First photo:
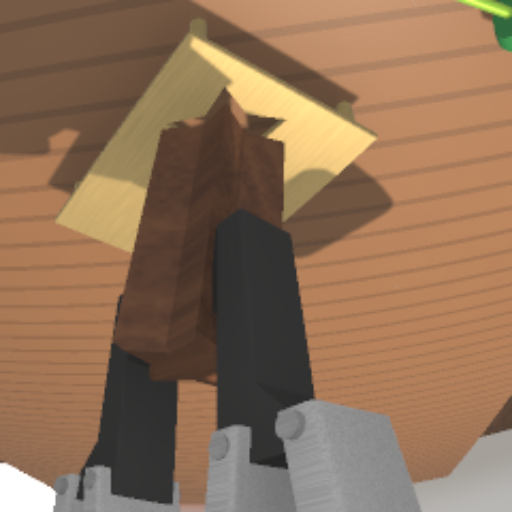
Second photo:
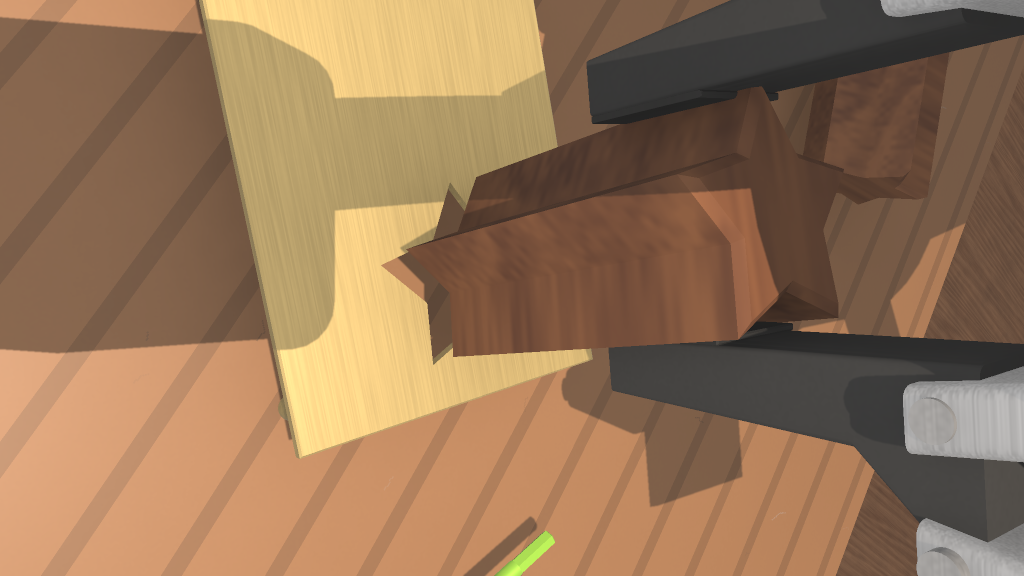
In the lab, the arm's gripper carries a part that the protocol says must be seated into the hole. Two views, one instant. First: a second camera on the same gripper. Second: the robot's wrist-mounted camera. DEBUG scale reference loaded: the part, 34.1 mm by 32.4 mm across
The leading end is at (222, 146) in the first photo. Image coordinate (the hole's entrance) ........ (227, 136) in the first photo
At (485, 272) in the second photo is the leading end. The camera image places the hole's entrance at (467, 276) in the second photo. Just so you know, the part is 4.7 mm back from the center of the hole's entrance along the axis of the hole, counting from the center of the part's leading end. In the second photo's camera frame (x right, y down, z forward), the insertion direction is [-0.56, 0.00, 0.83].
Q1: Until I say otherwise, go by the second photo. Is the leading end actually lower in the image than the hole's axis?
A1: No

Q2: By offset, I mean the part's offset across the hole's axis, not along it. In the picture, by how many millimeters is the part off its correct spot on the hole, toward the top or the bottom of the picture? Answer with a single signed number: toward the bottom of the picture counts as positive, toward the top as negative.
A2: -0.7 mm

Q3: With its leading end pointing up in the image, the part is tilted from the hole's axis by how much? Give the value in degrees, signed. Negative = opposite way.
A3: -6

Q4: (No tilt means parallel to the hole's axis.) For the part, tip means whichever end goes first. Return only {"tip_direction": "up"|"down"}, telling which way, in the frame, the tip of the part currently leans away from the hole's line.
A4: {"tip_direction": "down"}

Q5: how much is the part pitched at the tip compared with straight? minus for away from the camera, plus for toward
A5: +2°

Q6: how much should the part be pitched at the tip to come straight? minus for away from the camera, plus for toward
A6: -2°

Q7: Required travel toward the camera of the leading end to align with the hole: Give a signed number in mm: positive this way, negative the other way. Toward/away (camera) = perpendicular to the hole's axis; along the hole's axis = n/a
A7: 1.3

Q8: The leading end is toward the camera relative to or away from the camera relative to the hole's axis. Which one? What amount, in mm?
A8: Away, 1.3 mm

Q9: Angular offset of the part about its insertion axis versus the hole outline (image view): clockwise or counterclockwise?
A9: clockwise
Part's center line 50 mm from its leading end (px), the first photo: (201, 303)
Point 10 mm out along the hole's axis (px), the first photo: (227, 160)
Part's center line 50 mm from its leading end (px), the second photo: (687, 232)
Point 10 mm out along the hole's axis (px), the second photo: (495, 276)
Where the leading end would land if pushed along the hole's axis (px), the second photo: (472, 272)
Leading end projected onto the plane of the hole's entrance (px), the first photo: (222, 135)

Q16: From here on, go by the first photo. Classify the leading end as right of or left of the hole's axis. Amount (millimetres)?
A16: Left, 1.4 mm

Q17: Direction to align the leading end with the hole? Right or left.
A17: Right

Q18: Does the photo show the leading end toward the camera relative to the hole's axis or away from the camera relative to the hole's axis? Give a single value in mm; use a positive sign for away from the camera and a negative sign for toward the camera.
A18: -0.4

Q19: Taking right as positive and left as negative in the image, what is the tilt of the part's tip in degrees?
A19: 6°

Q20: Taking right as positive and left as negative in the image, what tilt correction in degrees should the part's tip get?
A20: -6°
